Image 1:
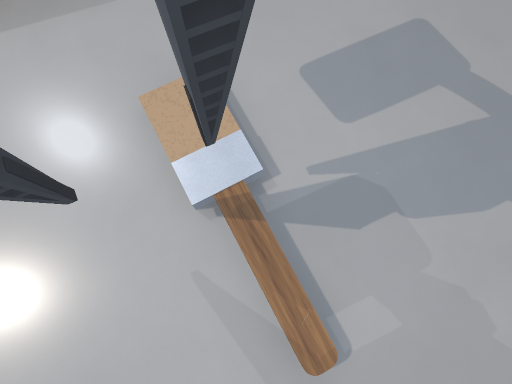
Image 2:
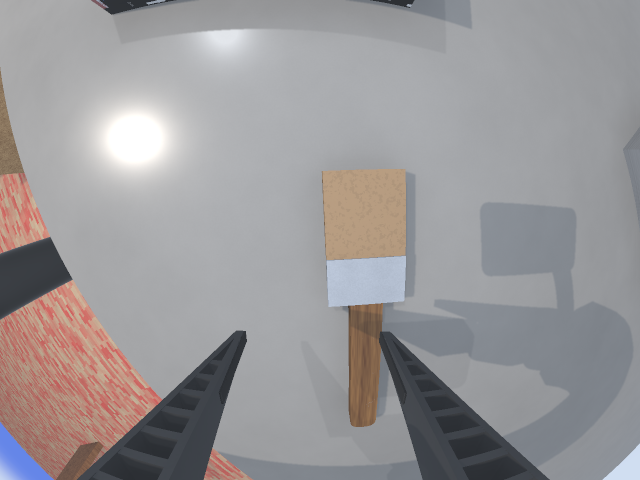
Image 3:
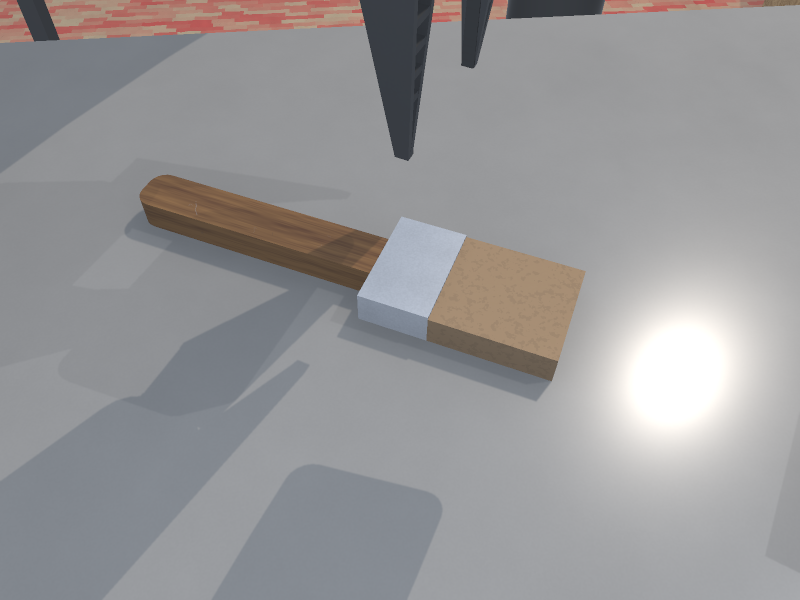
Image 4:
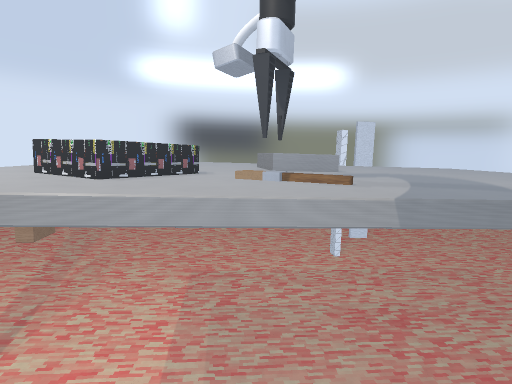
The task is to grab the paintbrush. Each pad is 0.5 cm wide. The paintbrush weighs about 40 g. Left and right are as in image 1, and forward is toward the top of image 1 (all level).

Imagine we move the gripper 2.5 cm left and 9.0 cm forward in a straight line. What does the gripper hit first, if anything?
Nothing
